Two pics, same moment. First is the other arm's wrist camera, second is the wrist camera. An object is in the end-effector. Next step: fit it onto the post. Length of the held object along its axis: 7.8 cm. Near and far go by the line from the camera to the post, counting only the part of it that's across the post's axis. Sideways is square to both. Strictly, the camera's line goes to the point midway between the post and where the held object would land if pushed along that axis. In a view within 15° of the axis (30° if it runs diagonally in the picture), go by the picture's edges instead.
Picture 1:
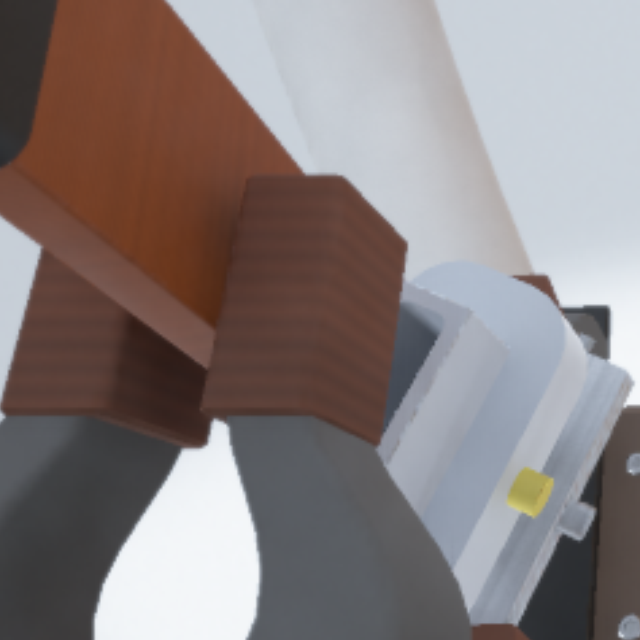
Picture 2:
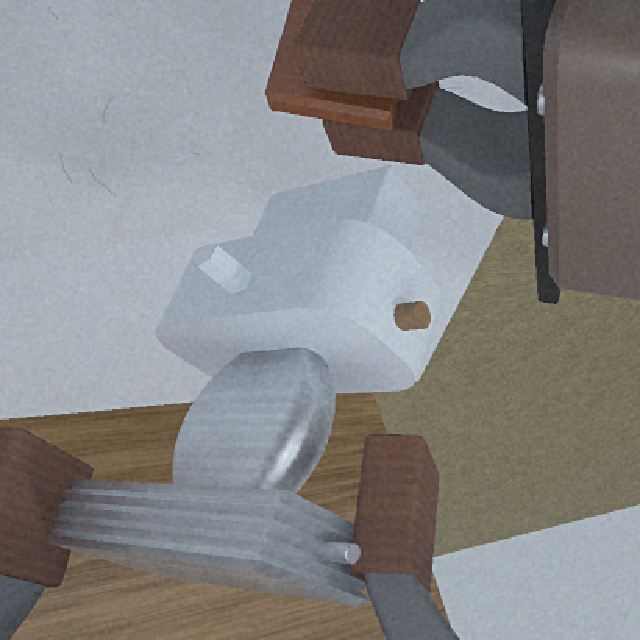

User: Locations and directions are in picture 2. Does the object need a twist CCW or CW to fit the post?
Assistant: It needs a 33° twist CW.

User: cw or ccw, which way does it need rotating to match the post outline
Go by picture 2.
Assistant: cw

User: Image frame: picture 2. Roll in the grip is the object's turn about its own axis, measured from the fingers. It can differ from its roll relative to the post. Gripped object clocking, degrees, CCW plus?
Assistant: +25°

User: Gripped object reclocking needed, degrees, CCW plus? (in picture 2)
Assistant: -25°

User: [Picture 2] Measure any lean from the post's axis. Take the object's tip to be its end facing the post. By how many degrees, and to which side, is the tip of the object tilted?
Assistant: 7° to the right

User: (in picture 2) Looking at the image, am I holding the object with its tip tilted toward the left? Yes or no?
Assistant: No

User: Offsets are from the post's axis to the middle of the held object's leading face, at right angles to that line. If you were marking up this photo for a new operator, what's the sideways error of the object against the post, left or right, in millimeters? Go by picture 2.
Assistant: Right, 6.8 mm
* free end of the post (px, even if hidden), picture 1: [286, 289]
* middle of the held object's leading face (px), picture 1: [365, 410]
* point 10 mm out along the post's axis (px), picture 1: [323, 326]
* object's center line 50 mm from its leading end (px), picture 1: [477, 471]
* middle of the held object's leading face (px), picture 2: [346, 201]
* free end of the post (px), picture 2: [329, 115]
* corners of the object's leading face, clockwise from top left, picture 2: [269, 193], [391, 163], [425, 209], [308, 232]
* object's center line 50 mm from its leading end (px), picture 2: [258, 420]
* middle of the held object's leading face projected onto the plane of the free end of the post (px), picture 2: [362, 125]
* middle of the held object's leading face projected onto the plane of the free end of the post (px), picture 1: [293, 345]

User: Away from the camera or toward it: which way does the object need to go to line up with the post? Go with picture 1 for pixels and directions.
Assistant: away

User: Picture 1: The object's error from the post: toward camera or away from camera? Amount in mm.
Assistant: Toward camera, 5.8 mm.

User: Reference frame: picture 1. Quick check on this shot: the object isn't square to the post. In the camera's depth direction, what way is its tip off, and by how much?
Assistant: Toward the camera, 6°
